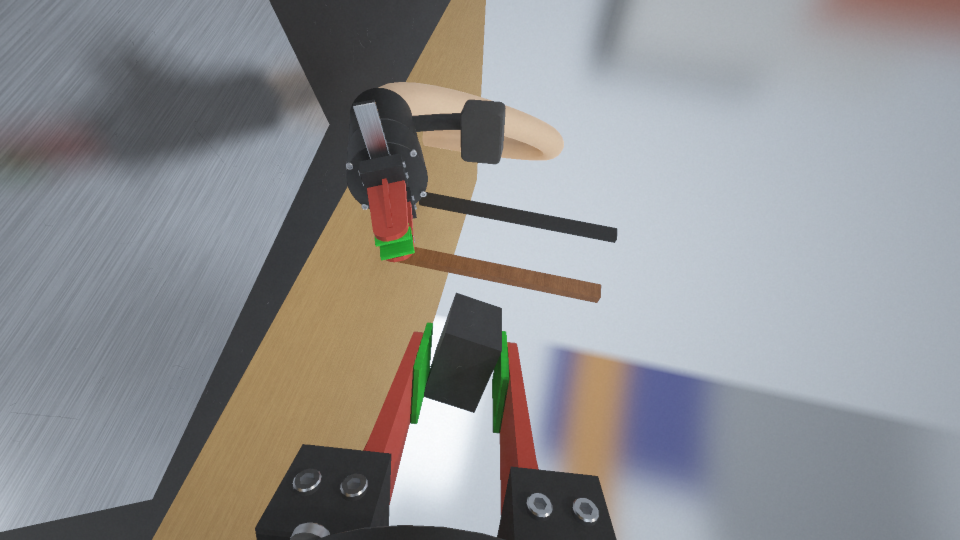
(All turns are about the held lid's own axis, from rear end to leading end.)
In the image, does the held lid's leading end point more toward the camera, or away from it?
Away

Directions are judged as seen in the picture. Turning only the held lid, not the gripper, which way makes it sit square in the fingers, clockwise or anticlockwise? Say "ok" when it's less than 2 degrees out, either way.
Anticlockwise

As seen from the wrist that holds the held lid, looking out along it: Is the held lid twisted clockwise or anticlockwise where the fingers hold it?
Clockwise

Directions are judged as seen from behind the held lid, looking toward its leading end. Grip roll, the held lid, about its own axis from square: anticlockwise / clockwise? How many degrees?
Clockwise, 13 degrees

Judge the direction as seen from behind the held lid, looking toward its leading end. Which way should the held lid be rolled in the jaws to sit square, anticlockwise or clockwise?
Anticlockwise
